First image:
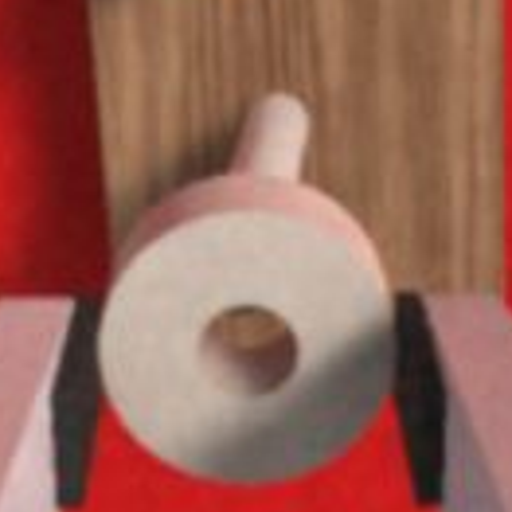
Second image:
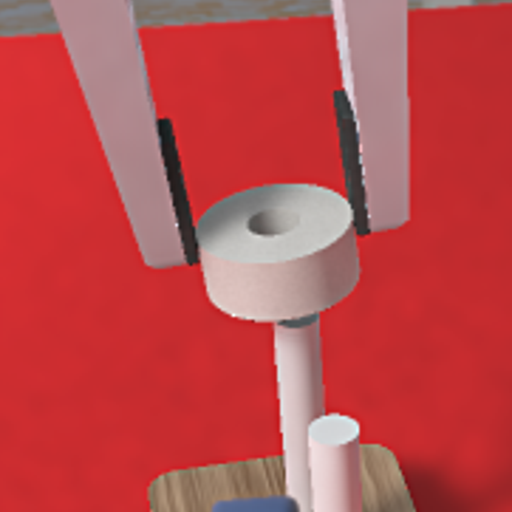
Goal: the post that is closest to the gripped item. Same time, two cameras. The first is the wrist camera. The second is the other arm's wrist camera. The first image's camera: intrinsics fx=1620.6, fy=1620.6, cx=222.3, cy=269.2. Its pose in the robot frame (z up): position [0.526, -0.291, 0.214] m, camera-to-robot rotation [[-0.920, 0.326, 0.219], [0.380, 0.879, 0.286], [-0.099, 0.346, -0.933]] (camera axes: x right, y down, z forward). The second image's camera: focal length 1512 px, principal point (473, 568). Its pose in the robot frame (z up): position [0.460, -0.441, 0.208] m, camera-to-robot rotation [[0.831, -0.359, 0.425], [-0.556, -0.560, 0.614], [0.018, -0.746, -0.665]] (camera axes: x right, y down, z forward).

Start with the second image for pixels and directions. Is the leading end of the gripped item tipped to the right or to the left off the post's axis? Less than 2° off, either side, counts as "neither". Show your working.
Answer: Leading end at (284, 279)
10 mm back along its center line: (274, 225)
If it were straight, that would be at (280, 225)
The difference has a component of 5.6 px to the left
At about 6.3 px/mm, that's 5.6 / 6.3 = 0.9 mm
Its back end leans asin(0.9 / 10) = 5° that way, so its leading end points to the right
So: right
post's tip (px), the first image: (237, 278)
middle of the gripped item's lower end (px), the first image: (247, 304)
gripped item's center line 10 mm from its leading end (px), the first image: (247, 348)
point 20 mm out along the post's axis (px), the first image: (215, 362)
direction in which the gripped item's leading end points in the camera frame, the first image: [0.01, -0.35, 0.93]
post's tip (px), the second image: (295, 315)
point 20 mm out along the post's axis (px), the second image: (288, 207)
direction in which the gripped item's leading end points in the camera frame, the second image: [0.07, 0.74, 0.67]
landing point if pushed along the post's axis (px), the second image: (286, 316)
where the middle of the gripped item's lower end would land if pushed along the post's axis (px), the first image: (253, 277)
